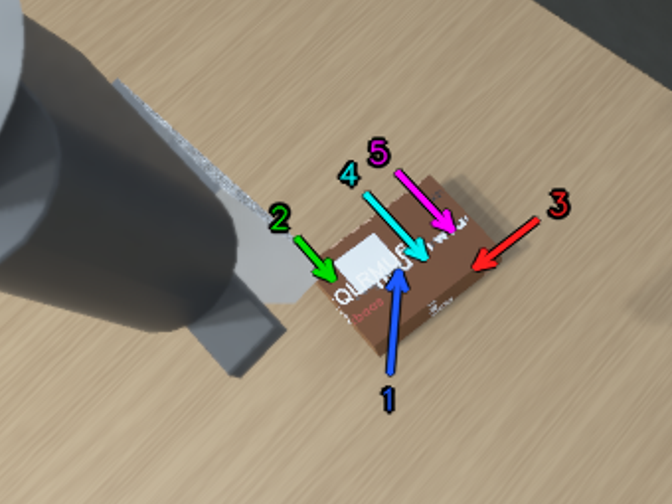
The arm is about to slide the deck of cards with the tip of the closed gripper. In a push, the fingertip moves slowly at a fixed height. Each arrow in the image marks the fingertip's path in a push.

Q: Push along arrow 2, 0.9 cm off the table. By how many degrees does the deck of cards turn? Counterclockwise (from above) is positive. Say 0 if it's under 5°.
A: 15
